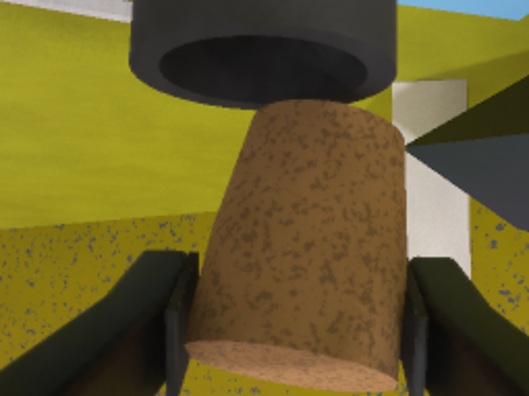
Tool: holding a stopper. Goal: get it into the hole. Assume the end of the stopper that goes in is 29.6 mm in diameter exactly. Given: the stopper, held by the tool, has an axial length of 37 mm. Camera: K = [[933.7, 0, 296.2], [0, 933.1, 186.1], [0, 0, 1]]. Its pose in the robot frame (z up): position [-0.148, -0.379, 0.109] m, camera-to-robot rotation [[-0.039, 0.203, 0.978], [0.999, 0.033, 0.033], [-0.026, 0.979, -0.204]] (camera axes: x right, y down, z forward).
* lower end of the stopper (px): [327, 134]
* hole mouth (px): [263, 73]
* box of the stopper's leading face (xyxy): [252, 99, 404, 165]
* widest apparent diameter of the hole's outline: 209 px
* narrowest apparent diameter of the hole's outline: 68 px
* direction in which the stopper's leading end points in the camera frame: [0.16, -0.92, 0.34]
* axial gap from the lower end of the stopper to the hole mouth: 6 mm
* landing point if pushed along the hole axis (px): [328, 99]
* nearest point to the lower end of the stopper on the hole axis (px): [262, 111]
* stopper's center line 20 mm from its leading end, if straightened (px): [325, 261]
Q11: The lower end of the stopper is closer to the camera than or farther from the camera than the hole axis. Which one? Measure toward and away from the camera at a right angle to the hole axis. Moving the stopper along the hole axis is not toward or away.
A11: farther
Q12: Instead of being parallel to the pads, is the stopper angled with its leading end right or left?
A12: right
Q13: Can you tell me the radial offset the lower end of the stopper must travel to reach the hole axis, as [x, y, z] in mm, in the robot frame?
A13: [-11.6, -10.4, 0.0]
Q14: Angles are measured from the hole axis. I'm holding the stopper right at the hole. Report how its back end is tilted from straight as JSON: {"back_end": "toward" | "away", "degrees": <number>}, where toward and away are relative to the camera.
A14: {"back_end": "toward", "degrees": 9}
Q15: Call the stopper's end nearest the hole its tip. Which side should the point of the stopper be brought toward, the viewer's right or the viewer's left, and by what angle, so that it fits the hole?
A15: The viewer's left, 8°
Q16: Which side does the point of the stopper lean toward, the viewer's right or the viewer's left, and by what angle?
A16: The viewer's right, 8°
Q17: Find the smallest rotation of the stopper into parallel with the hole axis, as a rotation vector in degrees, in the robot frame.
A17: [-8, 8, 0]
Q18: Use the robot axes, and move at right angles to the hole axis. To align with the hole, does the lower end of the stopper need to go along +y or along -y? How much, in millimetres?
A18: 10 mm -y
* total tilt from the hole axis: 12°
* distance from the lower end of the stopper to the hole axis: 16 mm
